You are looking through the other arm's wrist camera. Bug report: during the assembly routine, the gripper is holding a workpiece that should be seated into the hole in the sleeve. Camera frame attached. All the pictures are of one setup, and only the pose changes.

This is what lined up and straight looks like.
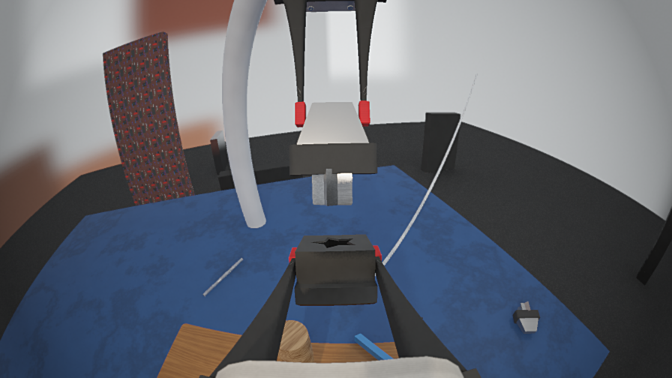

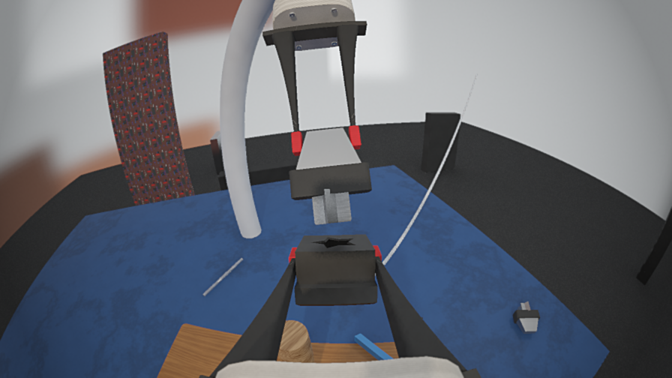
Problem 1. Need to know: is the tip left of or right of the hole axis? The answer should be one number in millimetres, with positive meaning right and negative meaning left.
0.2

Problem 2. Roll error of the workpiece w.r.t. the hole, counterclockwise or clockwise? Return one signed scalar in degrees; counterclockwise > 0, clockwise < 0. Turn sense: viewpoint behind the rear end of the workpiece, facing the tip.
0.0

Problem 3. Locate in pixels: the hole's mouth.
[334, 242]

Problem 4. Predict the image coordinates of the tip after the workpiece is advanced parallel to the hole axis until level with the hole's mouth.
[335, 238]
